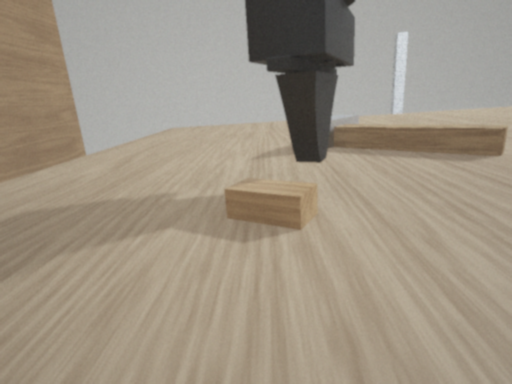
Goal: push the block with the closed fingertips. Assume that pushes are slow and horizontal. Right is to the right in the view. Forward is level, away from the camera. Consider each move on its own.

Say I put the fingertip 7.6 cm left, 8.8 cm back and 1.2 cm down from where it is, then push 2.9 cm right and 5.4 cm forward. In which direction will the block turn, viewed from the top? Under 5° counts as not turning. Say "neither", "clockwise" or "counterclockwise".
clockwise

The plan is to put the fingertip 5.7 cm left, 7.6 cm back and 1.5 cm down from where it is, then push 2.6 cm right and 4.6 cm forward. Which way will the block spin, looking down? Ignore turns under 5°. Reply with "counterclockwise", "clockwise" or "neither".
clockwise

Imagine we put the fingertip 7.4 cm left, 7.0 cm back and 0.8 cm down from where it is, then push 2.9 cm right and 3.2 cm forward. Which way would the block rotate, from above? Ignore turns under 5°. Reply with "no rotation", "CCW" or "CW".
CW

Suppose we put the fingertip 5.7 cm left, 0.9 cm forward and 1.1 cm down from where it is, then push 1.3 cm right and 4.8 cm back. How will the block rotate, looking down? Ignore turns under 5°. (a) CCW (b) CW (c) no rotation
a

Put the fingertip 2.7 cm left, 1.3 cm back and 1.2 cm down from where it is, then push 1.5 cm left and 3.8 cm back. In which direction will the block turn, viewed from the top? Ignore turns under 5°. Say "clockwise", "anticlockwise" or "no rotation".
anticlockwise

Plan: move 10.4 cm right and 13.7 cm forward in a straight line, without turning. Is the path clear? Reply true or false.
false

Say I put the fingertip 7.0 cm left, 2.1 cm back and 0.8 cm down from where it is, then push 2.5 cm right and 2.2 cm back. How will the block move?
It slides, and turns counterclockwise by about 5° (seen from above).

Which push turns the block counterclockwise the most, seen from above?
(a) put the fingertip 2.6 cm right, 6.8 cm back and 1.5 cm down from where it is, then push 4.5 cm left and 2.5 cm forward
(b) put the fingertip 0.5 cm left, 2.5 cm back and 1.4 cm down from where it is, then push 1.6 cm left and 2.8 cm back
(a)

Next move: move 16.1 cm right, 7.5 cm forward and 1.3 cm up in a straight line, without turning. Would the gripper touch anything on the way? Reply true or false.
false
